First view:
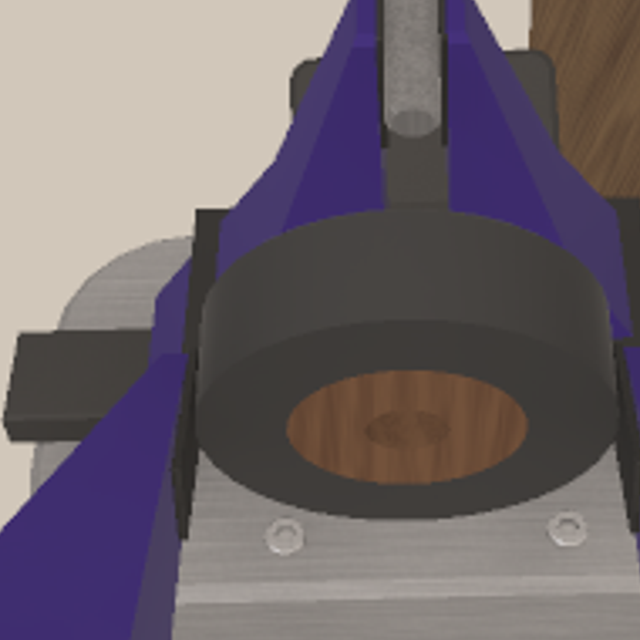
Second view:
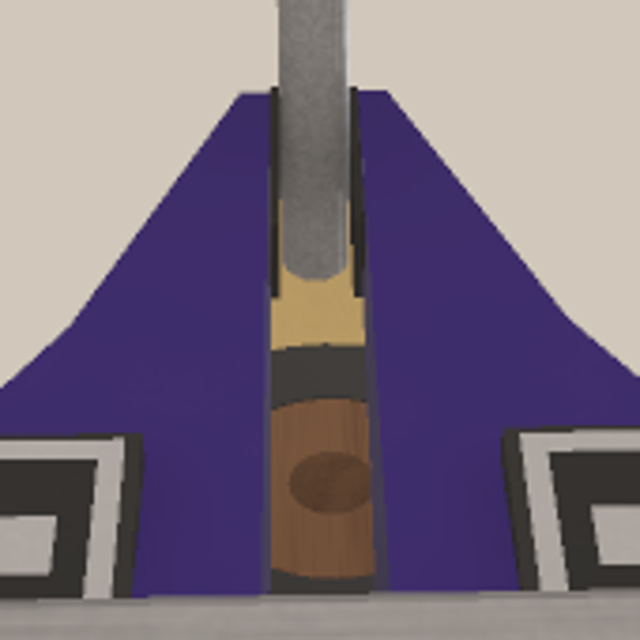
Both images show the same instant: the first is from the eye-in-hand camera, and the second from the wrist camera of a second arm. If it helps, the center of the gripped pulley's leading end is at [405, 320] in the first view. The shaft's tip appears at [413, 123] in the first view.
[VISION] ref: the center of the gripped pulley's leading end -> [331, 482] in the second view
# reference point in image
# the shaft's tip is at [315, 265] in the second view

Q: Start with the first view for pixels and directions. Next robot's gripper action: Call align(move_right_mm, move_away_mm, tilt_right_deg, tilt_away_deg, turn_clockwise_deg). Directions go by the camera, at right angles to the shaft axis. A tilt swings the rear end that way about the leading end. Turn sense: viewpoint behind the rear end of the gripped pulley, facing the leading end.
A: align(1.1, -5.7, 0, 2, 0)
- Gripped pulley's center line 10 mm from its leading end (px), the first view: [407, 415]
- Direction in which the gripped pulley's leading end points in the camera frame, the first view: [-0.02, -0.79, 0.61]
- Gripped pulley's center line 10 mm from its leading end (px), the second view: [332, 567]
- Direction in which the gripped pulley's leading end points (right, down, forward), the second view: [-0.01, -0.90, -0.44]
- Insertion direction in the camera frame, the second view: [-0.01, -0.91, -0.42]
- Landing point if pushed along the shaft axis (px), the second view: [330, 306]
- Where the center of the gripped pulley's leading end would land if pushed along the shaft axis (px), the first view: [402, 157]
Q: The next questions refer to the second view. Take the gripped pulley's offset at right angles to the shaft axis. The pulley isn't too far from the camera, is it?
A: No, it isn't.
